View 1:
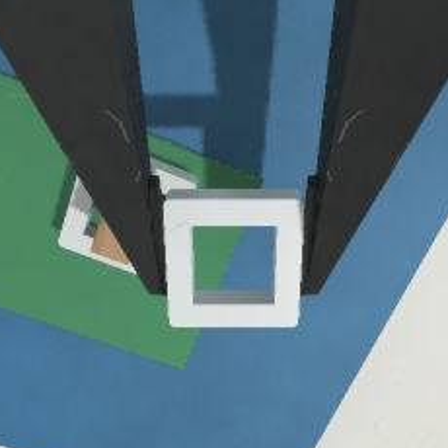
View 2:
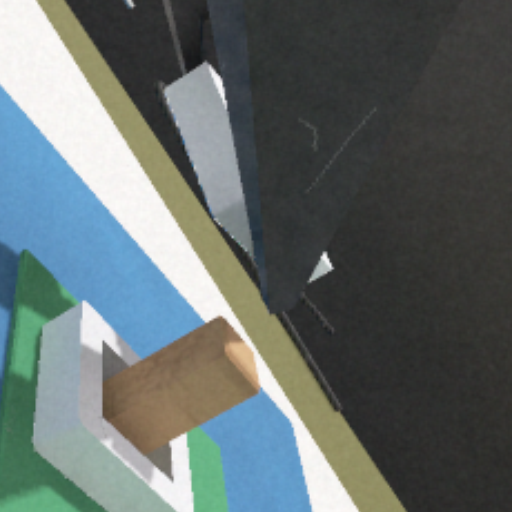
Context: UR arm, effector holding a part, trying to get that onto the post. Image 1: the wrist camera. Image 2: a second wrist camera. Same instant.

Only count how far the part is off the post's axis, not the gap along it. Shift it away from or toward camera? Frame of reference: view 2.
Toward
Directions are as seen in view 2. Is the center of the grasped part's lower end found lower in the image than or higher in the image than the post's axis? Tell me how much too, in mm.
higher, 24.0 mm
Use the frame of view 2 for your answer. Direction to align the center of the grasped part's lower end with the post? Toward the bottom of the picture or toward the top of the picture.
down
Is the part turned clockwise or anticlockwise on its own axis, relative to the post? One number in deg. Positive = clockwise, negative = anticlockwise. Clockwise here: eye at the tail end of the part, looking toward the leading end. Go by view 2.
-22.0
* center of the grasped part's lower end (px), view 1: [233, 252]
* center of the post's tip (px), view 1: [114, 241]
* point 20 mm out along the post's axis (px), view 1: [100, 272]
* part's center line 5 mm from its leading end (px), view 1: [233, 260]
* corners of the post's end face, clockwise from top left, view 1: [102, 219], [136, 232], [126, 263], [92, 251]
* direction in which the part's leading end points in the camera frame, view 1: [0.00, -0.50, 0.86]
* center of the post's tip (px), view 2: [242, 351]
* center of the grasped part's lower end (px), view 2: [228, 194]
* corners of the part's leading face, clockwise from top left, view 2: [161, 86], [240, 175], [291, 296], [212, 219]
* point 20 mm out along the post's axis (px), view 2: [350, 291]
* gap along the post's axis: 7.7 mm
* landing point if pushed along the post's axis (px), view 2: [192, 216]
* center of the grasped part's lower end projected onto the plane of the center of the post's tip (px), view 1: [233, 241]
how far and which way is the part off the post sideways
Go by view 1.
28.5 mm right
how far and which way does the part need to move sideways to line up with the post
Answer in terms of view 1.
28.5 mm left
